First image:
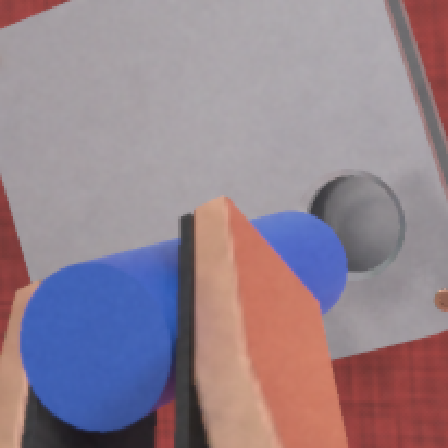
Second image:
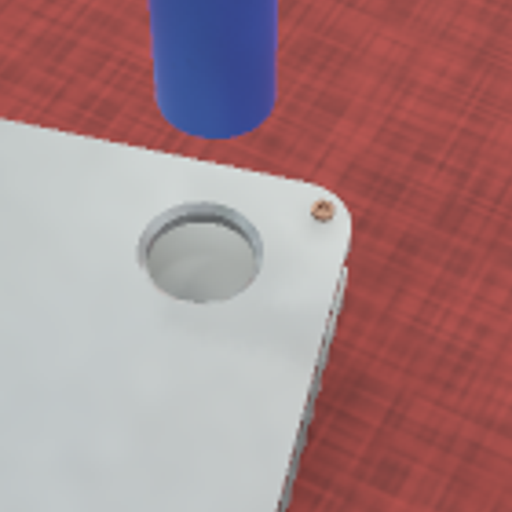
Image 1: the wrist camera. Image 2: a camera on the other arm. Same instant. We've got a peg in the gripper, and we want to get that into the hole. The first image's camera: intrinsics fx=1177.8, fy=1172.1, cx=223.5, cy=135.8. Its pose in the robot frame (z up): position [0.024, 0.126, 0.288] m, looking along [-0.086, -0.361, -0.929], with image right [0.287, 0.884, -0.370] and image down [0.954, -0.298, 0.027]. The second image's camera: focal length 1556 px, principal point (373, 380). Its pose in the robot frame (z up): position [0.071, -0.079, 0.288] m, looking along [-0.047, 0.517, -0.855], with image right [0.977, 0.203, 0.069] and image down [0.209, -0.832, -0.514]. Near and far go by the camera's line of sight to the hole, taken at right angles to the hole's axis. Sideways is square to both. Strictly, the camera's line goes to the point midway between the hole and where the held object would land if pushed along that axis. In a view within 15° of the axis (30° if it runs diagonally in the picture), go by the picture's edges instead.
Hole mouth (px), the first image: (349, 225)
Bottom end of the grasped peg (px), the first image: (293, 266)
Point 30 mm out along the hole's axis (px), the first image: (298, 243)
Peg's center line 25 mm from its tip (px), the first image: (234, 290)
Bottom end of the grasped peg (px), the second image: (216, 93)
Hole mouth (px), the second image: (200, 252)
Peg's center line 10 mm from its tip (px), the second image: (214, 43)
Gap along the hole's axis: 38.6 mm
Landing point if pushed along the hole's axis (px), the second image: (220, 251)
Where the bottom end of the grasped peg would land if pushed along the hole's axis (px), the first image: (359, 239)

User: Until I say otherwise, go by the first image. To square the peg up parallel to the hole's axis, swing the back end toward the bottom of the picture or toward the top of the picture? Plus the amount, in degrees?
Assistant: 0°

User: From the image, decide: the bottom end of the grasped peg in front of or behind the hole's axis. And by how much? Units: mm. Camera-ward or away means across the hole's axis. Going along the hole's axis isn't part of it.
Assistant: 0.8 mm in front

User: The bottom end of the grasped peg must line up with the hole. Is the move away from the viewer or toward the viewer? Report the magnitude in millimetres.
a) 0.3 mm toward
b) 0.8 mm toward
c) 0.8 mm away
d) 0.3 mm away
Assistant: c

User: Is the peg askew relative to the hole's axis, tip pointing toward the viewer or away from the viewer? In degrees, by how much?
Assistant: 1° away

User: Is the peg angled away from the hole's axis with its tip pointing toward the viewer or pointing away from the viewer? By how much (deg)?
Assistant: 1° away

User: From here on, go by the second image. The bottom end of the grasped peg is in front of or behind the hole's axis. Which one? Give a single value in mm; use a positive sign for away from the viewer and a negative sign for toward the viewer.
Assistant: +0.1
